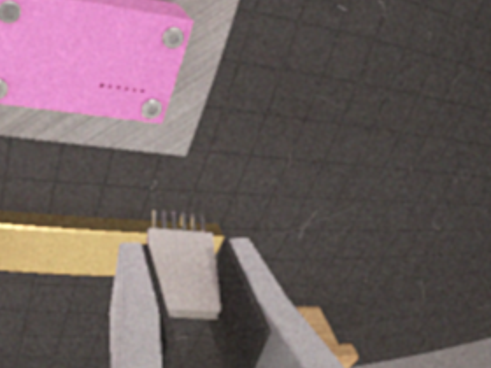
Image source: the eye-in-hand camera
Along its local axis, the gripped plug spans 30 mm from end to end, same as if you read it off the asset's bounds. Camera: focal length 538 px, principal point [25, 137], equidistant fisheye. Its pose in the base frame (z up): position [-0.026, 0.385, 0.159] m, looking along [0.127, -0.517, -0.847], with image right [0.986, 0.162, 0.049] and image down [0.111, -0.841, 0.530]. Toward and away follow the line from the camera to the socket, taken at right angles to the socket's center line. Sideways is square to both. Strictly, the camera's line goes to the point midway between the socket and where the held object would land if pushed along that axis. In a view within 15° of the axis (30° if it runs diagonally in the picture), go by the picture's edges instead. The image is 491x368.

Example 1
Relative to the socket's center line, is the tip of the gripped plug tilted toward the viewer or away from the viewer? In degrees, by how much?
toward, 2 degrees
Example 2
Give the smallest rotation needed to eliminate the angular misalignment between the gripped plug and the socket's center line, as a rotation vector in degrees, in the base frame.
[-10, 10, 0]
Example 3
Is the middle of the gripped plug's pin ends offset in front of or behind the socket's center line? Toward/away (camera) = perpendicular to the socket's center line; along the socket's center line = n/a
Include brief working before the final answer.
Tip at [178, 213], socket at [122, 88]
Gap along the axis ≈ 36.9 mm
Pushed straight in, it lands at [145, 138]
Its miss has a component of 54.6 px away from the viewer
Scale that way ≈ 2.77 px/mm
Offset = 54.6 / 2.77 = 19.7 mm
Final answer: behind
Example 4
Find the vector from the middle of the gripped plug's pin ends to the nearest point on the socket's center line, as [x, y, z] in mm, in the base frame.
[-11.8, 15.8, 0.0]
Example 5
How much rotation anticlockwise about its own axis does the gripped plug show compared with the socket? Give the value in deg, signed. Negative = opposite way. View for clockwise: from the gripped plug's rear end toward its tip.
9
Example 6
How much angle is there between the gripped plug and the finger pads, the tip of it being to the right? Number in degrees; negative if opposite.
8
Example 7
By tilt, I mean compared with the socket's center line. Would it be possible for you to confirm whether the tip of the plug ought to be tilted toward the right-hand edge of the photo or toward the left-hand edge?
It ought to be tilted toward the left-hand edge.
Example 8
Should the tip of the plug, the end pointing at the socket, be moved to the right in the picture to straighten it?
No
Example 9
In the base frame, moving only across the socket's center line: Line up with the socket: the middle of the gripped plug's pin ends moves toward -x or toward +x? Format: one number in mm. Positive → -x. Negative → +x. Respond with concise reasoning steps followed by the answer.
Move to the right ≈ -0.3 mm, along [0.81, 0.59, 0.00]
Move away from the viewer ≈ -19.7 mm, along [0.59, -0.81, 0.00]
x: -0.3 × 0.81 + -19.7 × 0.59 = -11.9 mm
Final answer: 11.9
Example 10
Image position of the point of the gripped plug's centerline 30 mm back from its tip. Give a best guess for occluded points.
[183, 312]
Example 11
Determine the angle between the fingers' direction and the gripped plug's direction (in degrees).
15 degrees
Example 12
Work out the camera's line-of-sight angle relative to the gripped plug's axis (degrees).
48 degrees
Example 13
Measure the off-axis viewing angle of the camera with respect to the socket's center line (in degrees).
30 degrees
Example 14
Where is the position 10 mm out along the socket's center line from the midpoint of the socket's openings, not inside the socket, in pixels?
[130, 104]
